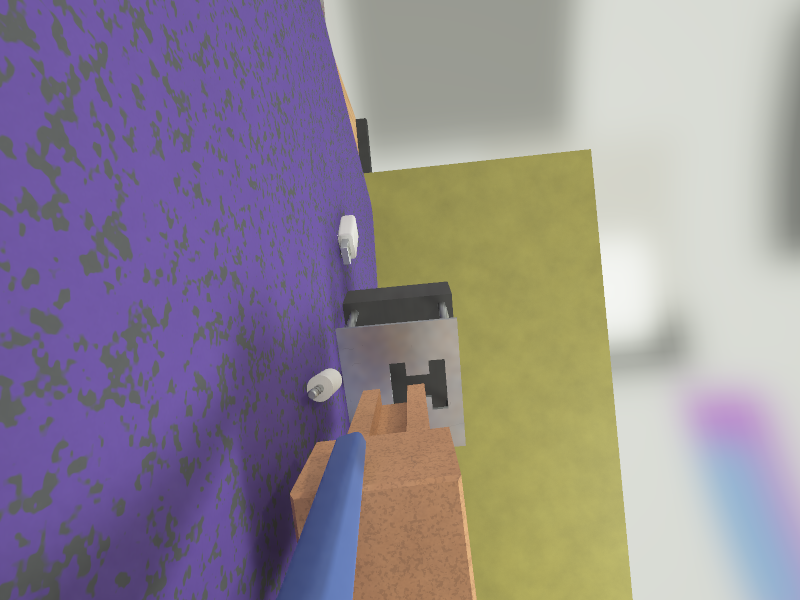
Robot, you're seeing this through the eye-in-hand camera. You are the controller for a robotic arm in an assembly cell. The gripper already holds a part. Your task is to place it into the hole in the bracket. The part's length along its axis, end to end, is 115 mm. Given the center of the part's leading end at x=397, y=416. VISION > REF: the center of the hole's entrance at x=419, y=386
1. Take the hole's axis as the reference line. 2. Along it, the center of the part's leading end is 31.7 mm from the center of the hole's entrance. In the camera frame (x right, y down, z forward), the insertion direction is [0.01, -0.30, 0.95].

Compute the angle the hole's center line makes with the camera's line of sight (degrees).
29
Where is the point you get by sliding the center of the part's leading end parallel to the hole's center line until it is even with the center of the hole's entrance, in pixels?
x=398, y=385
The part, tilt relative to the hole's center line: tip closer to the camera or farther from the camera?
Farther
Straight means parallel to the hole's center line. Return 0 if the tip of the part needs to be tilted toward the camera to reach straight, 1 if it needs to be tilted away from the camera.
0
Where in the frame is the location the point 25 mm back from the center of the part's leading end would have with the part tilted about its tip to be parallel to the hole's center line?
x=396, y=447
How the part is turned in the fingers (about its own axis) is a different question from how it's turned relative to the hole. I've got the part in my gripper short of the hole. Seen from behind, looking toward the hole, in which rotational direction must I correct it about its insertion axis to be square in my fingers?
Counter-clockwise
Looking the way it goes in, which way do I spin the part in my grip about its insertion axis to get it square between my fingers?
Counterclockwise
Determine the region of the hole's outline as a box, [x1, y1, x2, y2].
[389, 359, 448, 412]
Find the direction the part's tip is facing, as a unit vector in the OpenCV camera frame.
[0.02, -0.06, 1.00]
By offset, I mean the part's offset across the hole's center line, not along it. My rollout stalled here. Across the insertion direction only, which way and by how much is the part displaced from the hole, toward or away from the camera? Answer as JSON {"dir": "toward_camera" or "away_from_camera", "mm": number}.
{"dir": "toward_camera", "mm": 1.0}
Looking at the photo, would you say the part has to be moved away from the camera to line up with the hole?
Yes
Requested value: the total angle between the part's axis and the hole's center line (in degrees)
14
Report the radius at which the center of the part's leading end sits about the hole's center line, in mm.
11.6
